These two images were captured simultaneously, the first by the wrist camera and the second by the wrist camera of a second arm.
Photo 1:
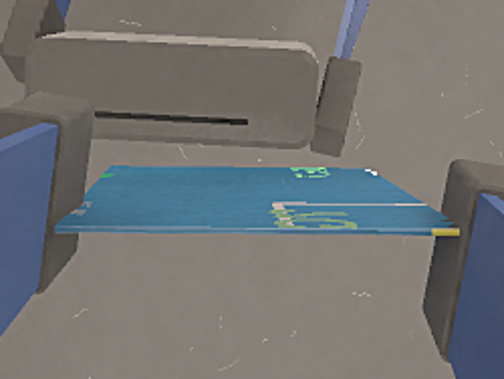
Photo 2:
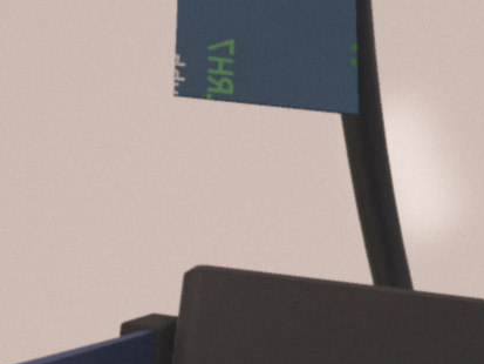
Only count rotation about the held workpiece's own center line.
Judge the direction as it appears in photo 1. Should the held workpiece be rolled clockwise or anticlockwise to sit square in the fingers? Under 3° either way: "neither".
clockwise
